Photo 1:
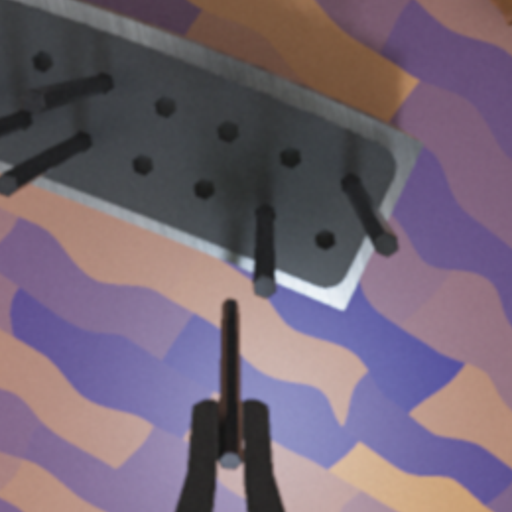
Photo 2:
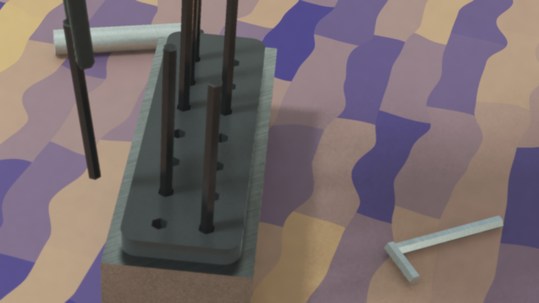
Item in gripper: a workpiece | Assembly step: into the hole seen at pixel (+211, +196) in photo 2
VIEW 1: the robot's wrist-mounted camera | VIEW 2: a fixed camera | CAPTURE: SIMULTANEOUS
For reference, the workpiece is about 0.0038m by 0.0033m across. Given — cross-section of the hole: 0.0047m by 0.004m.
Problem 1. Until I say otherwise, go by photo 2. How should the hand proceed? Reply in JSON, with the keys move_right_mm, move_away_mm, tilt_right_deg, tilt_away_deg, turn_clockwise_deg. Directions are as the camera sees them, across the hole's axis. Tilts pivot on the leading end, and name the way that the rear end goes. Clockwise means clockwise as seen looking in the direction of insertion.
{"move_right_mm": 32.0, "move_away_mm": -3.6, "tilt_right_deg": 6, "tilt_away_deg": 4, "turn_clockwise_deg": 14}
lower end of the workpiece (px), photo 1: [230, 305]
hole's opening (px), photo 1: [290, 157]
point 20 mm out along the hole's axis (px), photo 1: [293, 174]
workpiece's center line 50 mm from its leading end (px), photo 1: [230, 452]
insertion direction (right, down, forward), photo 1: [0.07, -0.41, 0.91]
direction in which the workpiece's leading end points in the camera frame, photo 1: [0.02, -0.51, 0.86]
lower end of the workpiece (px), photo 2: [95, 175]
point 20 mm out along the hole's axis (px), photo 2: [215, 139]
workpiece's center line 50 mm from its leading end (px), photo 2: [70, 28]
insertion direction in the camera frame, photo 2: [-0.08, 0.78, 0.62]
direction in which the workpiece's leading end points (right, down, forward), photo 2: [0.02, 0.73, 0.68]
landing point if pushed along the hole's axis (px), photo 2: [95, 186]
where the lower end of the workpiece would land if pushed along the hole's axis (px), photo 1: [231, 299]
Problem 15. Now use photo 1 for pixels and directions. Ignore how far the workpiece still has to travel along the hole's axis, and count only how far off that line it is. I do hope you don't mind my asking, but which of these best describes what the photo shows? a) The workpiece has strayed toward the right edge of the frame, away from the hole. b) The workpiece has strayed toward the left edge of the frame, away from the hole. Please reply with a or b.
b
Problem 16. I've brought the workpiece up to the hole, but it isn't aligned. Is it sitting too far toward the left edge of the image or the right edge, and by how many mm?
The left edge, 11 mm
